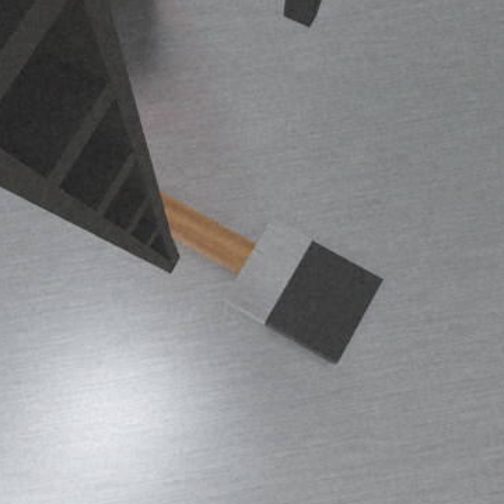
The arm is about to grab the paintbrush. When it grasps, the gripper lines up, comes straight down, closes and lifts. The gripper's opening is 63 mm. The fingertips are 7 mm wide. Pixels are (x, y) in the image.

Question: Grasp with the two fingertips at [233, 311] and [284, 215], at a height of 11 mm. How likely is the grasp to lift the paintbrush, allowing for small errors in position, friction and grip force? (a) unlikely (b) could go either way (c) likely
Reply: b
